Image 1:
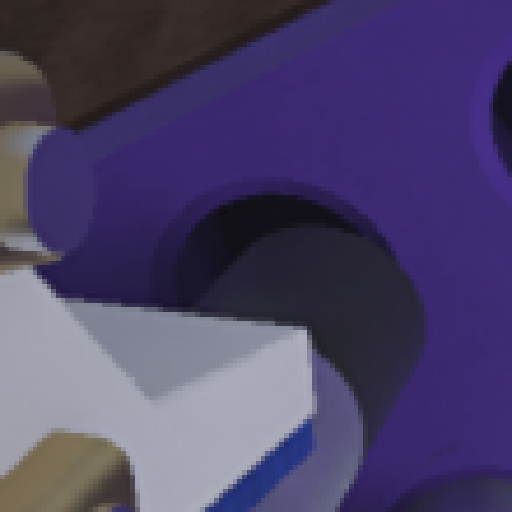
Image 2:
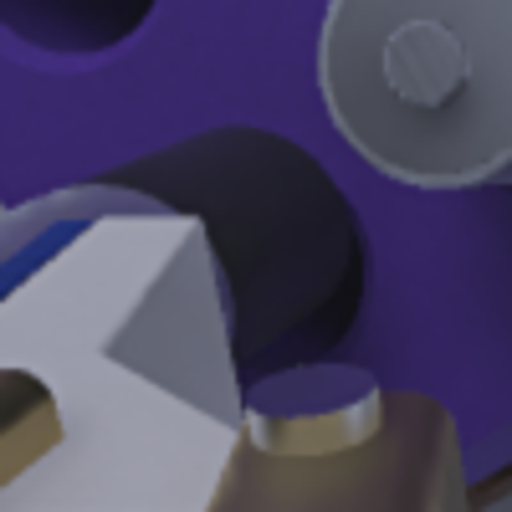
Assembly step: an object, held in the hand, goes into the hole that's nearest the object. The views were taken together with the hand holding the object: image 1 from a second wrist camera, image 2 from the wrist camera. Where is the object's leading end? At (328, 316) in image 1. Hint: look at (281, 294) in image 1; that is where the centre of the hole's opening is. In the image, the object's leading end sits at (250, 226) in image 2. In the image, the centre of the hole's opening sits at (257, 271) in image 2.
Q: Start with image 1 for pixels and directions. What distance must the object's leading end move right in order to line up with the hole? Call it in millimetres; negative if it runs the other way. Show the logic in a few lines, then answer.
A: Leading end at (328, 316), hole at (281, 294)
Gap along the axis ≈ 2.4 mm
Pushed straight in, it lands at (330, 308)
Its miss has a component of 45.9 px right
Scale that way ≈ 14.23 px/mm
Offset = 45.9 / 14.23 = 3.2 mm
Answer: -3.2
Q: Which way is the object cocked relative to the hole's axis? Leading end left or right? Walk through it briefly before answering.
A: Leading end at (328, 316)
10 mm back along its center line: (293, 363)
If it were straight, that would be at (319, 350)
The difference has a component of 28.5 px left
At about 15.39 px/mm, that's 28.5 / 15.39 = 1.9 mm
Its back end leans asin(1.9 / 10) = 11° that way, so its leading end points right
Answer: right
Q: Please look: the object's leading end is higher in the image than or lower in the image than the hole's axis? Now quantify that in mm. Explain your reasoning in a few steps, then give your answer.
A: Leading end at (328, 316), hole at (281, 294)
Gap along the axis ≈ 2.4 mm
Pushed straight in, it lands at (330, 308)
Its miss has a component of 17.4 px down in the image
Scale that way ≈ 13.03 px/mm
Offset = 17.4 / 13.03 = 1.3 mm
Answer: 1.3 mm lower
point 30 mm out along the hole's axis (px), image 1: (238, 410)
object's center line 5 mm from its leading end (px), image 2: (222, 241)
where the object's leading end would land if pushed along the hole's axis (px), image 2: (267, 224)
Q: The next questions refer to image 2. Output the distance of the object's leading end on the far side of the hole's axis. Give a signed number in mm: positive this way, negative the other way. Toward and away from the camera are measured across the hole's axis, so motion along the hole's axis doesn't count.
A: -1.3
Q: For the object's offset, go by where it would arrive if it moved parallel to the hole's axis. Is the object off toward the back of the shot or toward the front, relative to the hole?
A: Toward the front
